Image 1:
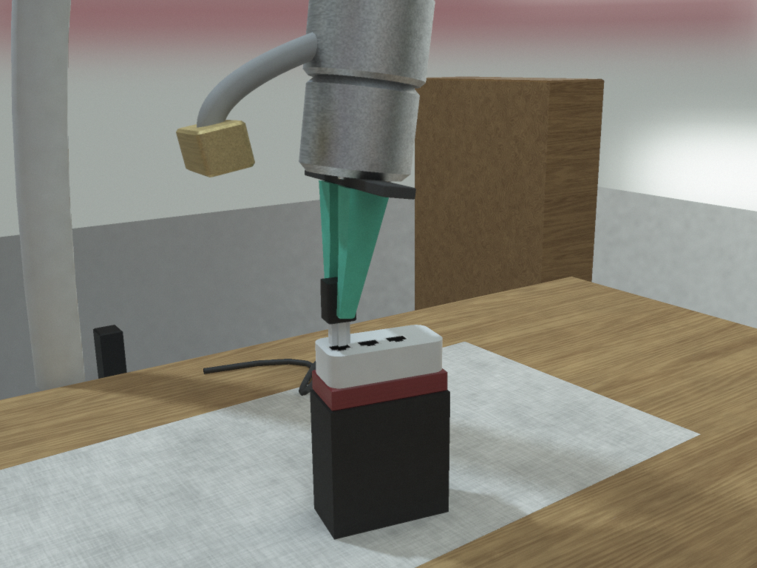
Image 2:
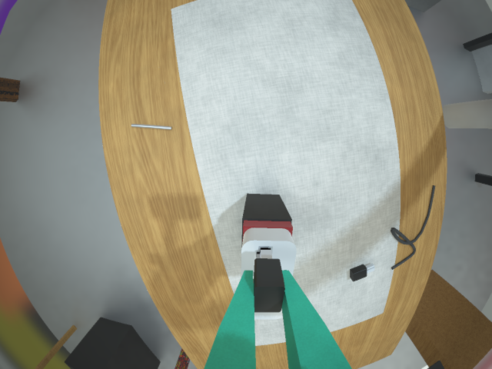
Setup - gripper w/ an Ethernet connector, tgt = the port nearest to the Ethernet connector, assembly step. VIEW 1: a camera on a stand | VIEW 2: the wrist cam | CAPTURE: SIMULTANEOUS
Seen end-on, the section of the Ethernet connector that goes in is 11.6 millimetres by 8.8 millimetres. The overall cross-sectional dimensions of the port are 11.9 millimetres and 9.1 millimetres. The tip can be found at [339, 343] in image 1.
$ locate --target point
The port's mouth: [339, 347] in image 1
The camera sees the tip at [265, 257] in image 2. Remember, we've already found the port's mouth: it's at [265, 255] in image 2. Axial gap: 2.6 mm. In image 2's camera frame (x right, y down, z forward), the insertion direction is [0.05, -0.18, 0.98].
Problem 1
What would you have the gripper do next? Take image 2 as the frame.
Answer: It's lined up and straight, so guide it straight in.
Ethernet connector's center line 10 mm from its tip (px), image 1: [339, 327]
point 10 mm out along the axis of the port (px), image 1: [339, 331]
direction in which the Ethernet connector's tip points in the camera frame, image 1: [0.01, 0.96, 0.27]
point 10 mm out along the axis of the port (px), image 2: [265, 263]
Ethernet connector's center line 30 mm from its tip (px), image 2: [267, 287]
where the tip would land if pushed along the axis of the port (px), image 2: [265, 255]
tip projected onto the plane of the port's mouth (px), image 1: [339, 347]
